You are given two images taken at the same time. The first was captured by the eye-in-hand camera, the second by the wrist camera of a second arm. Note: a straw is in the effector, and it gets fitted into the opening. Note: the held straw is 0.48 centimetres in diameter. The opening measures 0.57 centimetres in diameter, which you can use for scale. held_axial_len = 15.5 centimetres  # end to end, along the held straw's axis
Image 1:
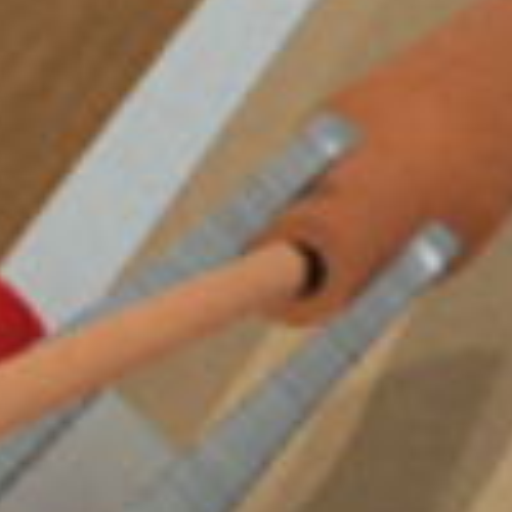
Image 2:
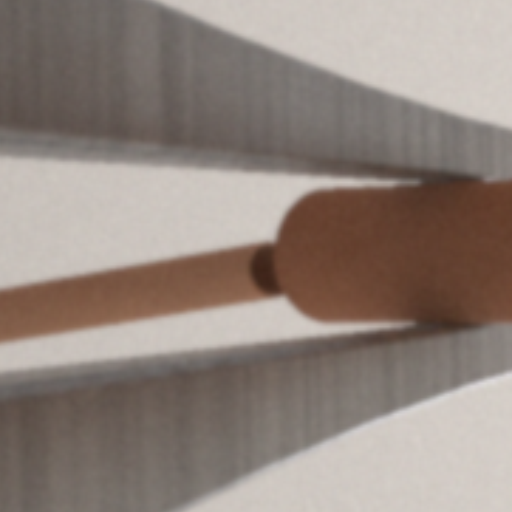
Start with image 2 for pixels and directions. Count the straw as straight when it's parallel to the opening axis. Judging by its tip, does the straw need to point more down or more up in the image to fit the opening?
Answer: down

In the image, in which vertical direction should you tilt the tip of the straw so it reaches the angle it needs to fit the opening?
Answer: Down

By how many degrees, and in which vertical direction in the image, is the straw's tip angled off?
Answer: 7° up

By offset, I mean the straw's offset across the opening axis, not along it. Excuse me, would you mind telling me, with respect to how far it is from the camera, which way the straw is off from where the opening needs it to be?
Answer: Too far from the camera

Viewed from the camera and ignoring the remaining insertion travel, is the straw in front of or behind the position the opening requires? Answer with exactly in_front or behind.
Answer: behind

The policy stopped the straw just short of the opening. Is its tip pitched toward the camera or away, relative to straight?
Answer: Its tip is pitched away from the camera.

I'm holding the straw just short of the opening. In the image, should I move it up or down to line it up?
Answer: up

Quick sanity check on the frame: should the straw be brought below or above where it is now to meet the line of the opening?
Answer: Above

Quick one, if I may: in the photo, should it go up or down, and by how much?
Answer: Up, 1.0 mm
